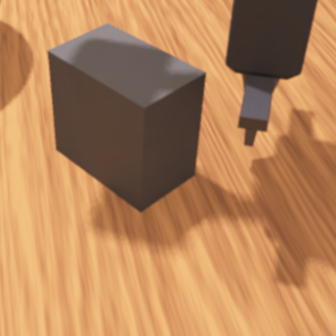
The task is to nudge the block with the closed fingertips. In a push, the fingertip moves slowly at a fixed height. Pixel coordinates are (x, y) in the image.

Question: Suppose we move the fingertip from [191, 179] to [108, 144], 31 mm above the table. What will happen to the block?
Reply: It slides, and turns clockwise by about 20° (seen from above).

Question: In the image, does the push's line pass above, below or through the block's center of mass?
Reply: Below it

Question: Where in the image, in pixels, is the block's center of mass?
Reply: [123, 115]

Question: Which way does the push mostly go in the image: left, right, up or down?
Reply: left
